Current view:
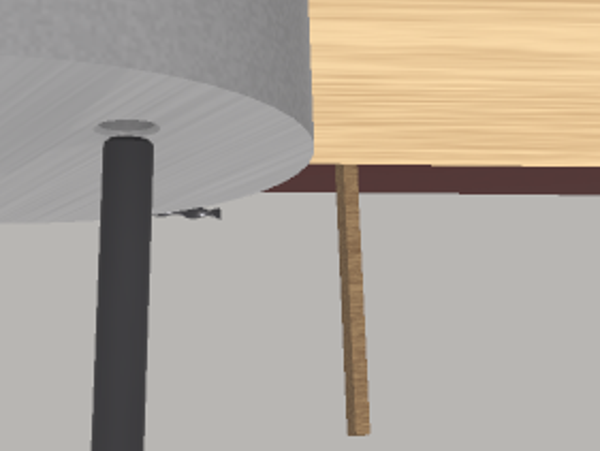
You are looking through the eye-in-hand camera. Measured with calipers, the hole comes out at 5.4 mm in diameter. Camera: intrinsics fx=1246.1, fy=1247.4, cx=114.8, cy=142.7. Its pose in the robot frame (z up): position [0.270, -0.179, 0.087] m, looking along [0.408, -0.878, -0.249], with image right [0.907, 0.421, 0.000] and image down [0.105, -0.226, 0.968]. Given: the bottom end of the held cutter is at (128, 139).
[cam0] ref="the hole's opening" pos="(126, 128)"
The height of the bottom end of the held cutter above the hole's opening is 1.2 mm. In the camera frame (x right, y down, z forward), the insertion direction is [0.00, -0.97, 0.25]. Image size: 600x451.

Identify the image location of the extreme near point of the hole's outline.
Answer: (126, 121)
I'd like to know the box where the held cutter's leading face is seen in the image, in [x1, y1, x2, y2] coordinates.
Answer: [108, 135, 149, 143]
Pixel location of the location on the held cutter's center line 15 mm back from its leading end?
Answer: (122, 302)
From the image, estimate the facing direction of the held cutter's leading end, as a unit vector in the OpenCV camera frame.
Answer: [0.04, -0.98, 0.17]
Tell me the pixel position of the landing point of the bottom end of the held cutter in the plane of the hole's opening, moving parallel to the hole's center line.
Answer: (128, 127)
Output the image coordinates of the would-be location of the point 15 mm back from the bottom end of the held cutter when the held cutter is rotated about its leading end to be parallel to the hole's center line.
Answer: (129, 301)
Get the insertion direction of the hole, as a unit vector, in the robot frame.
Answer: [0.00, 0.00, -1.00]
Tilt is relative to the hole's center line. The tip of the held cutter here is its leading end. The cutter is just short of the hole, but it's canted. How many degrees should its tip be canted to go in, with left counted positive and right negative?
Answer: +2°
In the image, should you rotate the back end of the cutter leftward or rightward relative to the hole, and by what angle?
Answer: Rightward, 2°
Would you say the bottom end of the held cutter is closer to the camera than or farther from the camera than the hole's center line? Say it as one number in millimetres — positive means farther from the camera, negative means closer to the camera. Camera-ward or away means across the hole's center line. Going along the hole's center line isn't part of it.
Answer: -1
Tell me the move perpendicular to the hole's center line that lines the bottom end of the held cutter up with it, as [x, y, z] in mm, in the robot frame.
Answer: [0.0, -0.5, 0.0]
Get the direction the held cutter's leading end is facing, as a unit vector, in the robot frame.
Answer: [0.00, 0.09, -1.00]
